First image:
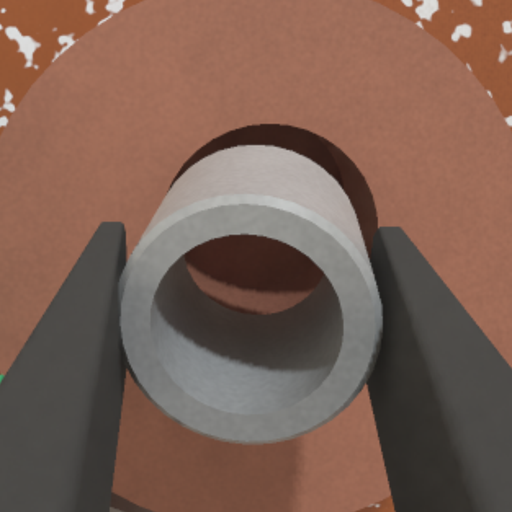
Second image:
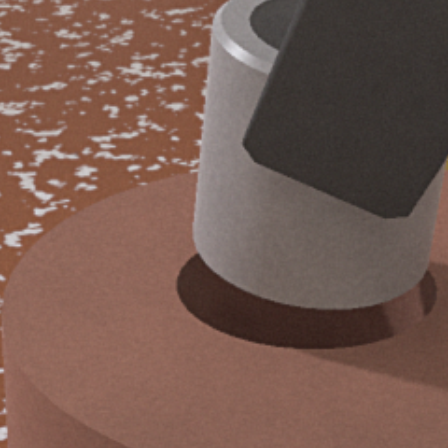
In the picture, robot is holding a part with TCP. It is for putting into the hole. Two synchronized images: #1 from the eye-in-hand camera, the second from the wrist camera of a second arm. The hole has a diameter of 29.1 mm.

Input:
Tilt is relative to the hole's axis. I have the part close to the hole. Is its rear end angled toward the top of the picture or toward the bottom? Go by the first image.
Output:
Bottom
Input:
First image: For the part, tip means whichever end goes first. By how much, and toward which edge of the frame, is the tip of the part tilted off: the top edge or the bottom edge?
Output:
5.5° toward the top edge
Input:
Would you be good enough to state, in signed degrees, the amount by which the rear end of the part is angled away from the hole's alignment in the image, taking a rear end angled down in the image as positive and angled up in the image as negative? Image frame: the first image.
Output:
+5.5°
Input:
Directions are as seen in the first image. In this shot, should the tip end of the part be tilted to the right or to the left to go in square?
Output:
It should be tilted to the left.
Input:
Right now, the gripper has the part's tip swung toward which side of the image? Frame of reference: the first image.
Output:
Right
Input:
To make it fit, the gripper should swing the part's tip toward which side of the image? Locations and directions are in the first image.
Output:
Left
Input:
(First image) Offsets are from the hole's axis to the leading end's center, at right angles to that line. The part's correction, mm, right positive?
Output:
2.1 mm
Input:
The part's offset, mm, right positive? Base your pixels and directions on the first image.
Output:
-2.1 mm
